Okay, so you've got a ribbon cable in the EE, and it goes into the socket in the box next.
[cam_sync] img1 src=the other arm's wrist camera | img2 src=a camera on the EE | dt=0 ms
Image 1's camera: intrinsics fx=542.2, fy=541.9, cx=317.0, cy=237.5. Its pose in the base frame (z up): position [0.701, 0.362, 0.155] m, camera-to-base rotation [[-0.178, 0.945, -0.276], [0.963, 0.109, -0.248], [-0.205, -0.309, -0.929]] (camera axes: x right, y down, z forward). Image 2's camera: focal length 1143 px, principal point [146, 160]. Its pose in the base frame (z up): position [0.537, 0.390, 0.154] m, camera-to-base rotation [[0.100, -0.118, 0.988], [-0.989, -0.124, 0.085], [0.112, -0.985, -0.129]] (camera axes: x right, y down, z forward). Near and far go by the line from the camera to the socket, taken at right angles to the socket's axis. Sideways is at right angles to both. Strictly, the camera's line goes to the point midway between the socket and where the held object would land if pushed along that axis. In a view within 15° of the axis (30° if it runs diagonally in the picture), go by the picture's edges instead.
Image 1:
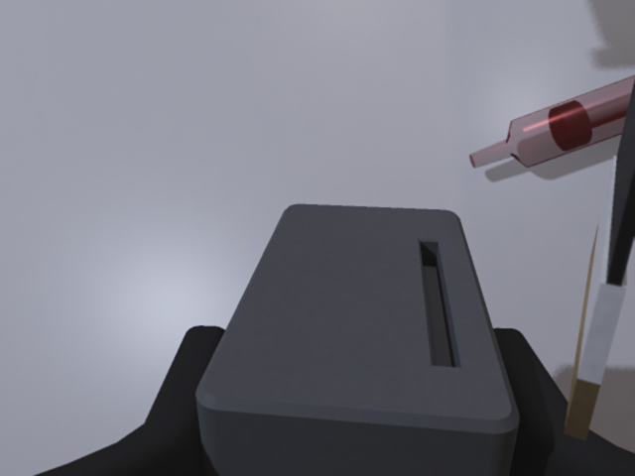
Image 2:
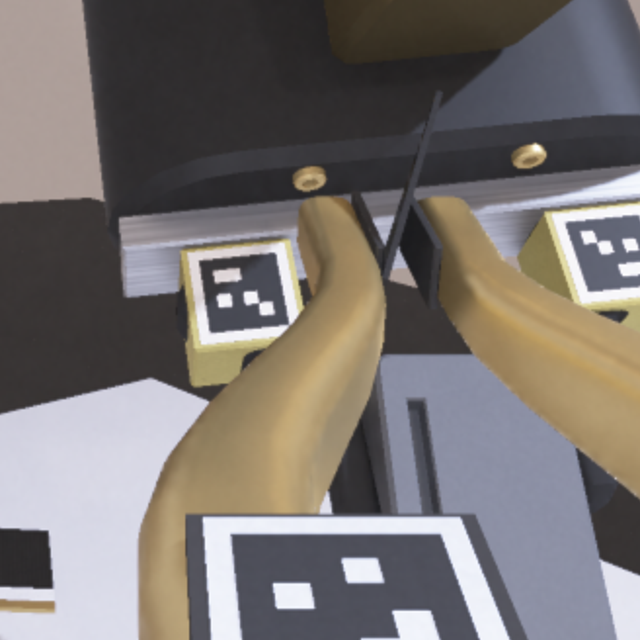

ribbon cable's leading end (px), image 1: [588, 325]
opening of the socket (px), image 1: [436, 289]
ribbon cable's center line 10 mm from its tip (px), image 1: [618, 202]
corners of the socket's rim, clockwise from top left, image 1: [420, 239], [438, 239], [461, 365], [434, 363]
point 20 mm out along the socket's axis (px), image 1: [454, 106]
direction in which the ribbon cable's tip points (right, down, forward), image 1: [0.00, 0.91, 0.42]
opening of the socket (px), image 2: [428, 492]
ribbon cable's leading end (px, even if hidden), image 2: [352, 360]
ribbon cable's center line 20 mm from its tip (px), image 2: [376, 290]
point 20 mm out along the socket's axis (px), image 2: [462, 437]
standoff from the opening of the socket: 6.7 mm
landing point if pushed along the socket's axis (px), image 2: [345, 380]
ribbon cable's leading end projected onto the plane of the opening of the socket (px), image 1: [571, 395]
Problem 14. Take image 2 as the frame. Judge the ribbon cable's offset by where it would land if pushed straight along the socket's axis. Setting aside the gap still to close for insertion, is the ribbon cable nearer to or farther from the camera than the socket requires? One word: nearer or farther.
farther
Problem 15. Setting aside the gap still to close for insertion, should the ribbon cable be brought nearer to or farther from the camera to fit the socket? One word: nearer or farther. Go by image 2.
nearer
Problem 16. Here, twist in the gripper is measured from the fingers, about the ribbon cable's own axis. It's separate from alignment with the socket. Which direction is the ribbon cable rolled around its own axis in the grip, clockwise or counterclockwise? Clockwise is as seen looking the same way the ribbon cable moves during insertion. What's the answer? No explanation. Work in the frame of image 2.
clockwise
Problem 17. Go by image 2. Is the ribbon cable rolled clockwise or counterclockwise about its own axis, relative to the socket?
clockwise
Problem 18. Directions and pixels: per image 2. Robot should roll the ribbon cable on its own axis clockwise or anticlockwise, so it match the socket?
anticlockwise
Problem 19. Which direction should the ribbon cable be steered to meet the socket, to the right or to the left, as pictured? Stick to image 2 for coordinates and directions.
It should be steered to the right.
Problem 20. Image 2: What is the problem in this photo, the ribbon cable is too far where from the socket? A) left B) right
A
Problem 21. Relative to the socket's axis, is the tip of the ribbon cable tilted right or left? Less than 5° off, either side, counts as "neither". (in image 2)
neither
